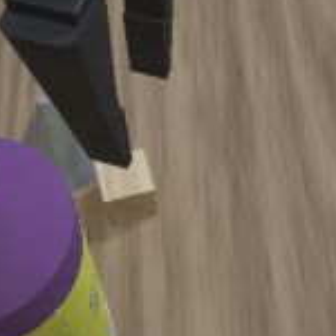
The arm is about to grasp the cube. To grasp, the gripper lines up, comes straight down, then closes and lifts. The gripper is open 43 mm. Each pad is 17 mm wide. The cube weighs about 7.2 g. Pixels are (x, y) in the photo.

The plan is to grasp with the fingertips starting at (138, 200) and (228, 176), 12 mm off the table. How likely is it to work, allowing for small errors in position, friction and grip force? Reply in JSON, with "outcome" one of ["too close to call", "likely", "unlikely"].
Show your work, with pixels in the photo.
Way in: a finger hits the cube at (134, 195).
Answer: {"outcome": "unlikely"}
